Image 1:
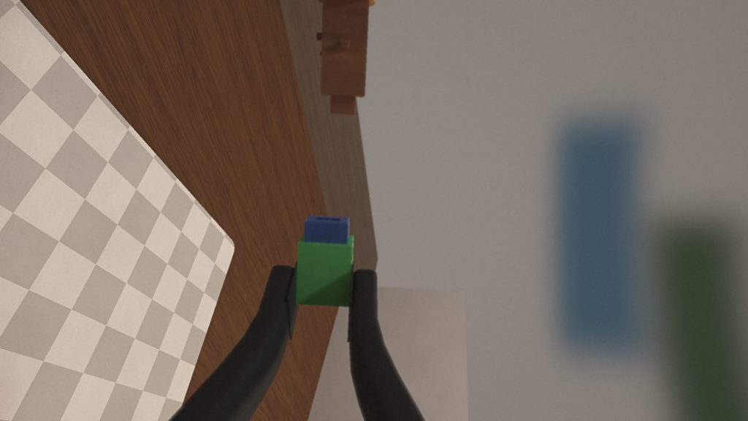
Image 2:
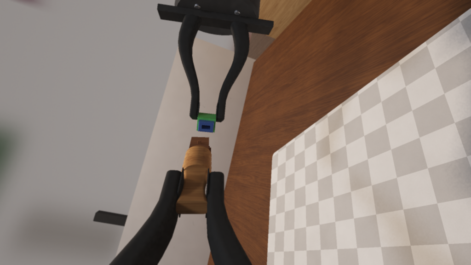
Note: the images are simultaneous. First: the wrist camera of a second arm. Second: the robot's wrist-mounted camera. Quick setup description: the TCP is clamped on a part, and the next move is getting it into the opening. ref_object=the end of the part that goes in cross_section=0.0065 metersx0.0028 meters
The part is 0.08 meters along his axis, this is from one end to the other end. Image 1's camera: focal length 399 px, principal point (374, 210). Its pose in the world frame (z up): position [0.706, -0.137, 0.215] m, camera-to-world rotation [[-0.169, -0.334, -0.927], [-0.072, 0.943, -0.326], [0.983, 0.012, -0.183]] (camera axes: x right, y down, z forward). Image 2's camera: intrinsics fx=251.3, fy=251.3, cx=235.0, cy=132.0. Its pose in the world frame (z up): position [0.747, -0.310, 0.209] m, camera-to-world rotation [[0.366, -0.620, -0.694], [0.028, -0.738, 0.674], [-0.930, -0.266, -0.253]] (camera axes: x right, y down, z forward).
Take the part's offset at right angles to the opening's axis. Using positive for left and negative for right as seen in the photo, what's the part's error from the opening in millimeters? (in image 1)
-2.7 mm
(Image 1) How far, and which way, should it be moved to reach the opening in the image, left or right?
2.7 mm left
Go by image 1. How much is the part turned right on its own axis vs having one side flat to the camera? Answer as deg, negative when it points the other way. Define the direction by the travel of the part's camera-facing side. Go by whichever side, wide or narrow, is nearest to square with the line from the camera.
1
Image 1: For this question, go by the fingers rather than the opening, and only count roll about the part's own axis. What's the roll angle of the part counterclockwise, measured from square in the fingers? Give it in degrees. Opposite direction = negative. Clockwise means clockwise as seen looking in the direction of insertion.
0
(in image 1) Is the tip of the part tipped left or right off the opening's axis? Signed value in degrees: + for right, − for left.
1
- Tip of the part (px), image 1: (342, 114)
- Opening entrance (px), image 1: (327, 219)
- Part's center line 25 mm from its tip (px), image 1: (345, 15)
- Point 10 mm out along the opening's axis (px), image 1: (329, 184)
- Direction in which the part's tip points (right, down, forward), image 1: [-0.05, 0.98, 0.20]
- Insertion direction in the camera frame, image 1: [-0.06, 0.98, 0.19]
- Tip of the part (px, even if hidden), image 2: (200, 139)
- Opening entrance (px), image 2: (205, 127)
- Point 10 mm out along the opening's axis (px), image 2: (205, 131)
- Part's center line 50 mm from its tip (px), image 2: (196, 172)
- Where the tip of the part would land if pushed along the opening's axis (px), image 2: (202, 126)
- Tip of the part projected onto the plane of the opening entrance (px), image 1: (337, 219)
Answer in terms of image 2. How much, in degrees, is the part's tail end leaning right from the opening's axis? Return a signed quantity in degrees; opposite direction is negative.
1
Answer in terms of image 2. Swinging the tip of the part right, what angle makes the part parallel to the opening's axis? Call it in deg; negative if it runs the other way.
1
